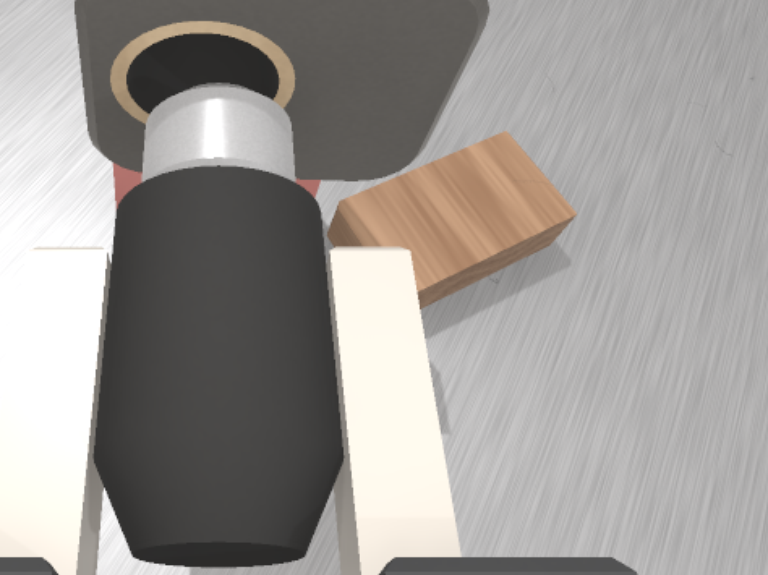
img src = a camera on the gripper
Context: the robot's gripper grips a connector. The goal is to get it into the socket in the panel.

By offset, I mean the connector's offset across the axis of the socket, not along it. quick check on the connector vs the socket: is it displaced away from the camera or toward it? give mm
away from the camera, 4.3 mm

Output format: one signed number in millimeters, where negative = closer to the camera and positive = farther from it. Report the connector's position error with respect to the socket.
4.3

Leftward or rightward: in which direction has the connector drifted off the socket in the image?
Rightward

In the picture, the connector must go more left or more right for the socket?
More left

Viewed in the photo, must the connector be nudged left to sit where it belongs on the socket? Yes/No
Yes
